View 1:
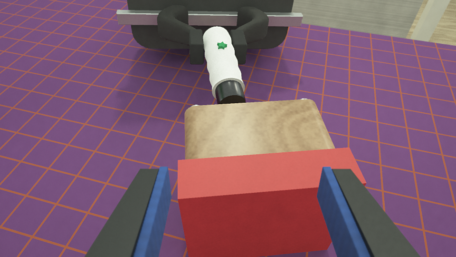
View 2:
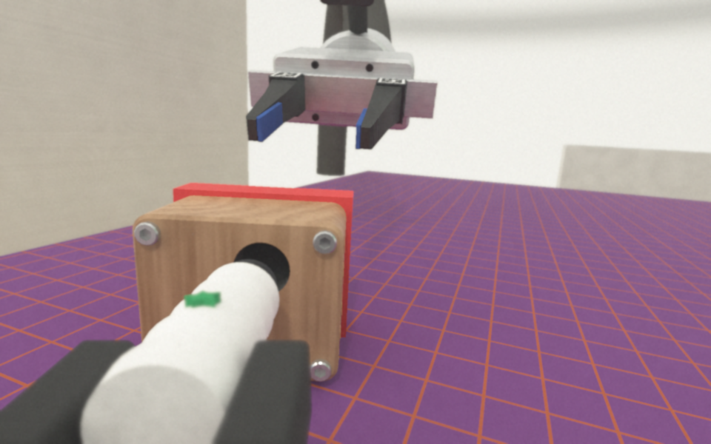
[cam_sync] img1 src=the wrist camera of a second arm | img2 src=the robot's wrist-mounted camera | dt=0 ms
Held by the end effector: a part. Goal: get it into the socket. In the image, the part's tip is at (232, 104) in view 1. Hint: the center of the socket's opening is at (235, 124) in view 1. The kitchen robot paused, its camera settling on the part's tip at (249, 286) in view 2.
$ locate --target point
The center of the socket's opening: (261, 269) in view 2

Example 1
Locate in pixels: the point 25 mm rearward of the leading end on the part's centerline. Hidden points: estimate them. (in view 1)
(224, 72)
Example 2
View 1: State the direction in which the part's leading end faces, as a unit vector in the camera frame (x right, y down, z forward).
[0.17, 0.78, -0.60]
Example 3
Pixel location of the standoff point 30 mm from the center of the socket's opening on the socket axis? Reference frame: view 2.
(230, 316)
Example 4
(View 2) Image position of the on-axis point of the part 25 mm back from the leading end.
(224, 324)
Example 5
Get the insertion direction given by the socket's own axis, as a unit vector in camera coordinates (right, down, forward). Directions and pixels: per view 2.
[0.00, -0.23, 0.97]
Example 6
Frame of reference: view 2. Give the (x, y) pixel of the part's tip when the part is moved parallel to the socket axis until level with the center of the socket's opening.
(261, 267)
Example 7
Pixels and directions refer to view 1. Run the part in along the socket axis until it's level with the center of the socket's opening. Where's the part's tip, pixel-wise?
(235, 124)
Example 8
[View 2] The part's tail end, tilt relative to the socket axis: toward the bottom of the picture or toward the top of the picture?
Up
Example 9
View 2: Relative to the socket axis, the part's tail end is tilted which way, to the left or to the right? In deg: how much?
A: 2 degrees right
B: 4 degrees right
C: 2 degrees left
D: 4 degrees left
B
